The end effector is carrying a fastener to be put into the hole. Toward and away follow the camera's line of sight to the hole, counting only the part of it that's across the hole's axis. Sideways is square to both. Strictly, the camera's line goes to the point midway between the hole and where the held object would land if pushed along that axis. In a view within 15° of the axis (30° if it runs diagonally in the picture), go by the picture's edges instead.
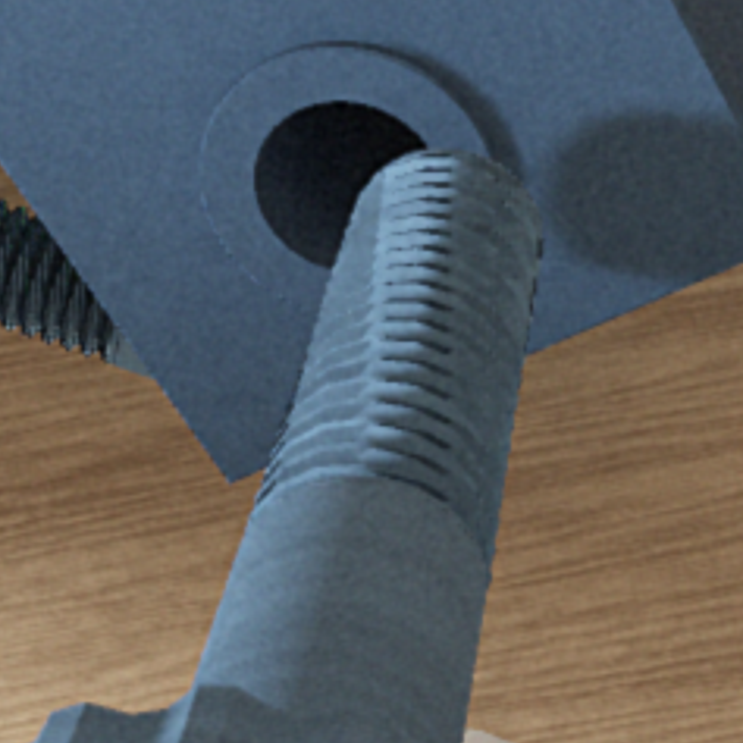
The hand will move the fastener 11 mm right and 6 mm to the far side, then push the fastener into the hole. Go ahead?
No. That move goes the wrong way. Swing the fastener's tail end 3° left, pivoting on its tip. Shift the fastener 11 mm left and 6 mm to the far side. Then guide it straight in.
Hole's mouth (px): (349, 189)
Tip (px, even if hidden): (449, 228)
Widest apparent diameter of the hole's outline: 194 px
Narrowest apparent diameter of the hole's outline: 168 px
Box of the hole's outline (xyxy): [253, 101, 443, 273]
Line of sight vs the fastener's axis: 29°
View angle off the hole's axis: 28°
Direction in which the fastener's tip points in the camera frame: [-0.03, -0.45, 0.89]
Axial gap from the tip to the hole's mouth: 10 mm
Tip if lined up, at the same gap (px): (328, 228)
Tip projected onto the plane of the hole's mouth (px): (465, 188)
